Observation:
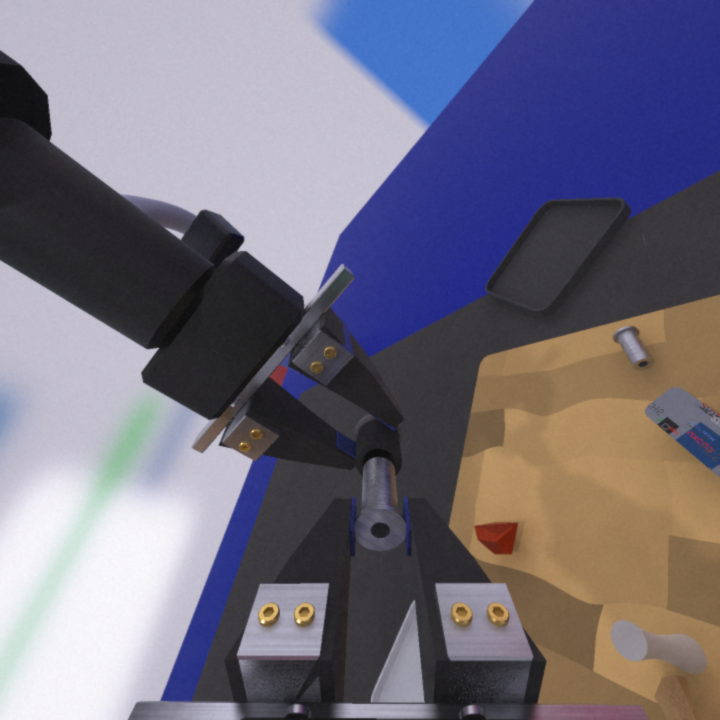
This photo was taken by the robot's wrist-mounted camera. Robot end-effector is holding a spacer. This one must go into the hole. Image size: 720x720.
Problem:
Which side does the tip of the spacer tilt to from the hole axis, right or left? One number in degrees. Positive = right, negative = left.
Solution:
0

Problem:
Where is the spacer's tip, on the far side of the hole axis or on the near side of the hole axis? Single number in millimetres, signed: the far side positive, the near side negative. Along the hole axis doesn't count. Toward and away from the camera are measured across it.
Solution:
0.0

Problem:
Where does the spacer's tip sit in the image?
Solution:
[378, 470]

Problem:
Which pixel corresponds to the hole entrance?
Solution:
[378, 462]

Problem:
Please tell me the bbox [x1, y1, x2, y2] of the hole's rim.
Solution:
[363, 449, 394, 475]

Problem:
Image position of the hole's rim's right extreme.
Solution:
[394, 462]

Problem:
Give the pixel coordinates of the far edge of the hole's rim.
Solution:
[379, 475]

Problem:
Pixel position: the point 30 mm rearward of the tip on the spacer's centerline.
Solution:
[380, 522]

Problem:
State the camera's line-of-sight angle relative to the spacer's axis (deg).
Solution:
36 deg

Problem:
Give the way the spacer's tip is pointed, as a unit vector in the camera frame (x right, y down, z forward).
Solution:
[0.02, -0.34, 0.94]

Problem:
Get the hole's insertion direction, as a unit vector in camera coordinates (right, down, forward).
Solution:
[0.02, -0.34, 0.94]

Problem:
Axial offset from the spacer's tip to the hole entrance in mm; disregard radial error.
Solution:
5.7 mm

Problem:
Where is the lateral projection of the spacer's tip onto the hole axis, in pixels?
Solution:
[378, 470]

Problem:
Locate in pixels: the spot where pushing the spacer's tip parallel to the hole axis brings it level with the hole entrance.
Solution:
[378, 462]
